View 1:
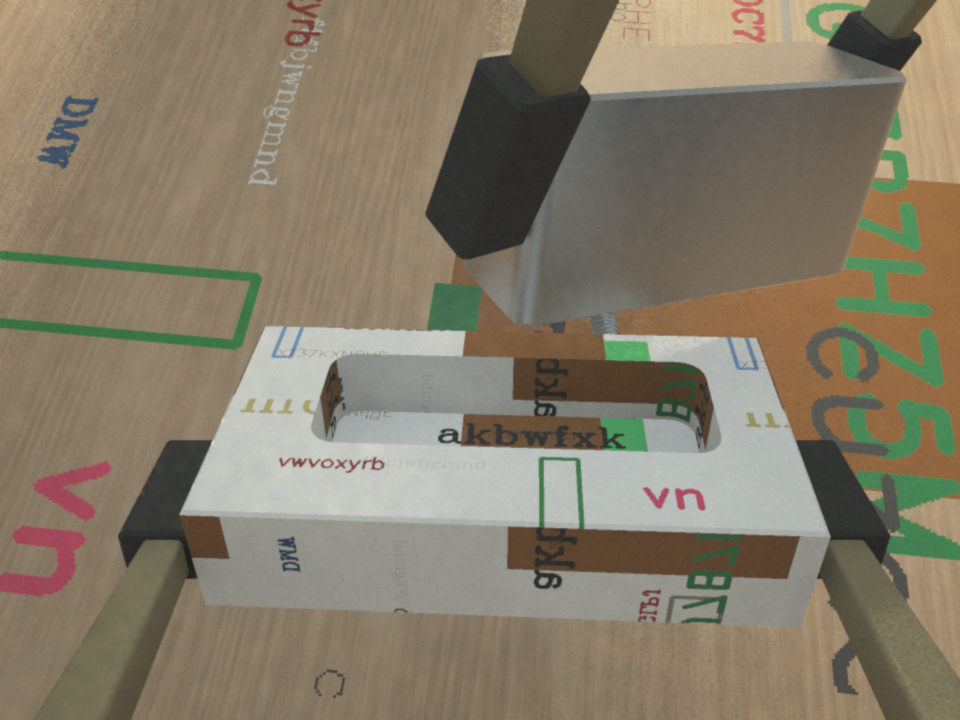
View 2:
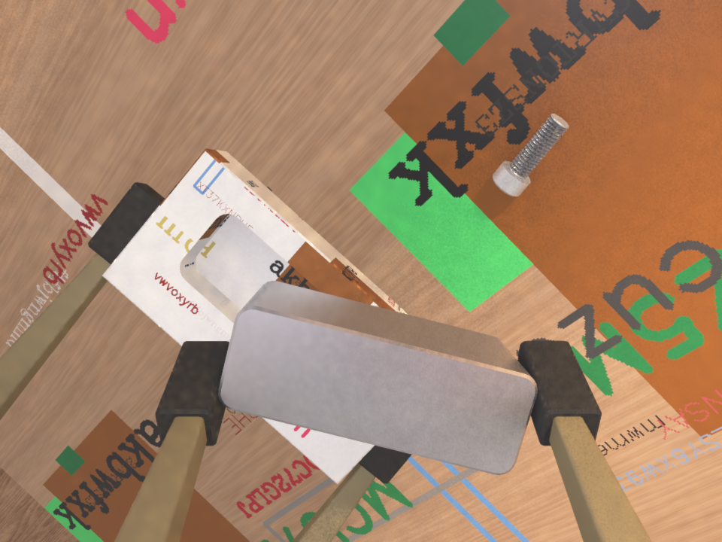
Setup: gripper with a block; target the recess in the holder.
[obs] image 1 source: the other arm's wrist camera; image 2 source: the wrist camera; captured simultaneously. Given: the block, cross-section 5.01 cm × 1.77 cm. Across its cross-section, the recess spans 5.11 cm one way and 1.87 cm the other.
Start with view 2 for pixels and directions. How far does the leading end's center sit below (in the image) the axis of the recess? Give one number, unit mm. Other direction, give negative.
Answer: 4
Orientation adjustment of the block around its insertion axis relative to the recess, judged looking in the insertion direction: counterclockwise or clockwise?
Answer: clockwise
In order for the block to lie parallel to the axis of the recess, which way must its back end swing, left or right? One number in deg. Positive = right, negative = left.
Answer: -6
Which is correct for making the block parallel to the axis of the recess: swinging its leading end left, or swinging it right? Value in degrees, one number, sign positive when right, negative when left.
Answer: 6
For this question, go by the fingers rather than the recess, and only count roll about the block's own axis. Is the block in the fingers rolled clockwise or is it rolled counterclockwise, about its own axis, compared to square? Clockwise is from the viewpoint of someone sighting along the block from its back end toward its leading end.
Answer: clockwise
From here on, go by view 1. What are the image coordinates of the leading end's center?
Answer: [658, 268]
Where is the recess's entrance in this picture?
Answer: [515, 399]
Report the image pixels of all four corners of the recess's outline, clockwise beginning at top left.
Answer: [333, 353], [702, 362], [726, 454], [305, 441]
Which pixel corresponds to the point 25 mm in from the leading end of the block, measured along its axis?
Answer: [699, 73]
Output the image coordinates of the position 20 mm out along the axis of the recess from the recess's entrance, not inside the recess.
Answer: [518, 265]
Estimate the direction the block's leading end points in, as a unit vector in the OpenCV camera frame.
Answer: [-0.08, 0.84, 0.54]
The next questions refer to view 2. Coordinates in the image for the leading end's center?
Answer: [374, 350]
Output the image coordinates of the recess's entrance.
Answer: [285, 315]
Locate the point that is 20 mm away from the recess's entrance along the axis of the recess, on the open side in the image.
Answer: [263, 336]
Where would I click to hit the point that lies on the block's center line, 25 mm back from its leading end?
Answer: [377, 390]
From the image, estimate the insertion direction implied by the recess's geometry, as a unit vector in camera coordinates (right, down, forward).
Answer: [0.10, -0.14, 0.99]
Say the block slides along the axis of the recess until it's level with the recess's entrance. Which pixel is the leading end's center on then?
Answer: [379, 334]
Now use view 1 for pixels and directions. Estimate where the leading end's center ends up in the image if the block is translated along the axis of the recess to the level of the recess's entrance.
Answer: [647, 354]
